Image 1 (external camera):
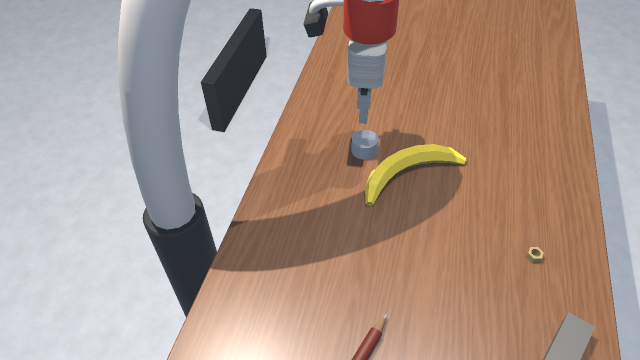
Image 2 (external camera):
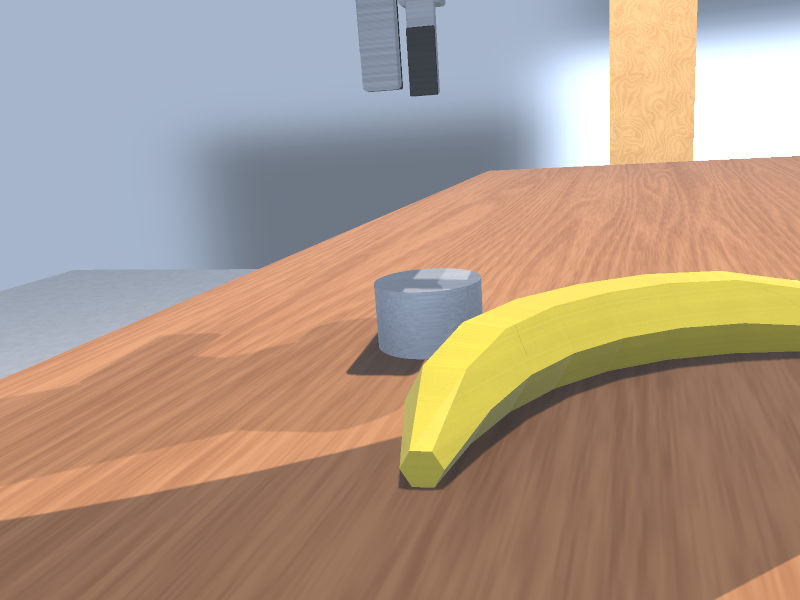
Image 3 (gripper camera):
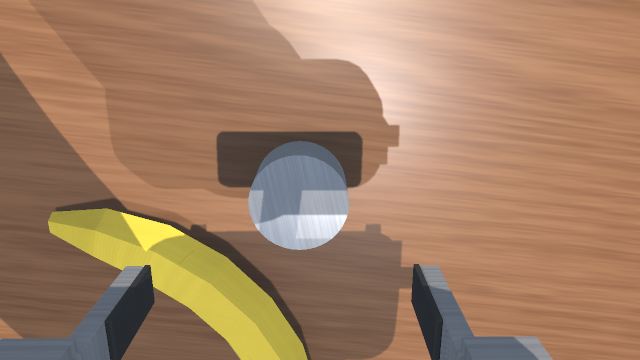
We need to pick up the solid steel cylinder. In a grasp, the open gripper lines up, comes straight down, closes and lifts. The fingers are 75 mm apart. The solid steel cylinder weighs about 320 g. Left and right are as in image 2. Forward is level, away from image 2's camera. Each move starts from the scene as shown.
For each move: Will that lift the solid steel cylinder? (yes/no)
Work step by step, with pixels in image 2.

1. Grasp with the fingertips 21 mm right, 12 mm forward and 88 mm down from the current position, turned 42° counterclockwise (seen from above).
Open fingertips: [422, 290] and [526, 321]
Their height above the table: 12 mm
Way in: clear.
The fingers overlap it by 14 mm from their tips.
They meet a corner or a slope.
That's too steep for friction to hold.
Answer: no

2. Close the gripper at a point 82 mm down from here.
Open fingertips: [402, 326] and [435, 279]
Their height above the table: 19 mm
Way in: clear.
The fingers overlap it by 8 mm from their tips.
Width at the pads: 43 mm
Once gripped, the pads press on it head-on.
Weight: about 320 g
Center of mass: [429, 311], 3 mm horizontally from the middle of where it's gripped
The pads can hold that.
Answer: yes
